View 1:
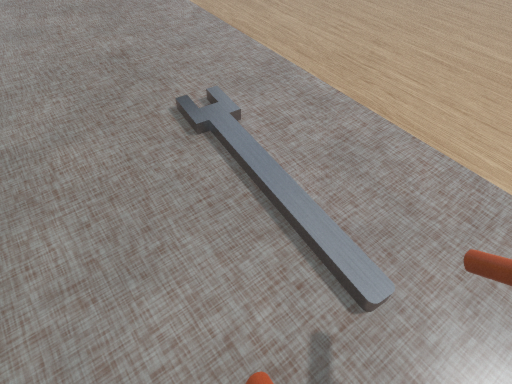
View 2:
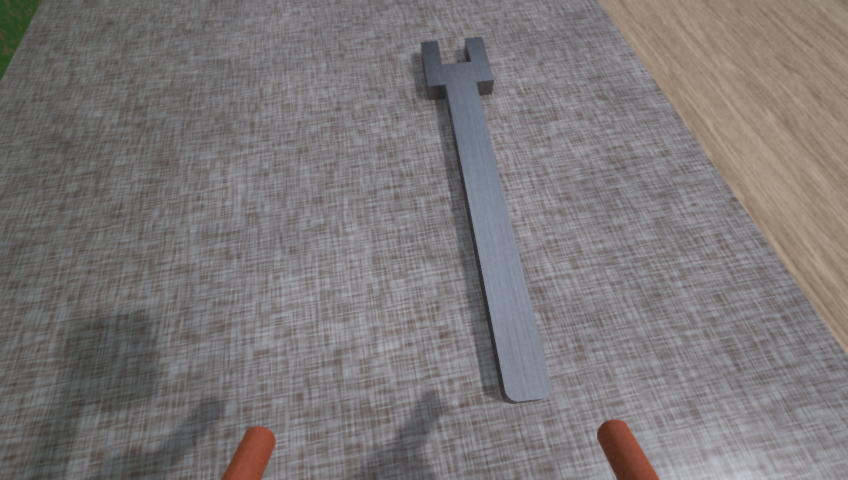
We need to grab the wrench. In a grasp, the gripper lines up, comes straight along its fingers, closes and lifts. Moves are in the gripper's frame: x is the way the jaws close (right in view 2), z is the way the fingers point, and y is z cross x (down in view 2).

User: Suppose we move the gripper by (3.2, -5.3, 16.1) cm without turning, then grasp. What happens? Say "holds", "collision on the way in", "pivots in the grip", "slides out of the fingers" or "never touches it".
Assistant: holds

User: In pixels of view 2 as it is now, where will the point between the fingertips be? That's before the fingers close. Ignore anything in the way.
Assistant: (478, 160)

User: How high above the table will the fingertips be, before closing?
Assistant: 1.2 cm

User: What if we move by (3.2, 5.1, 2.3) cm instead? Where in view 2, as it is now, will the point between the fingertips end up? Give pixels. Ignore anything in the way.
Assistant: (515, 477)

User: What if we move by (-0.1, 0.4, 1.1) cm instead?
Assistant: (432, 415)
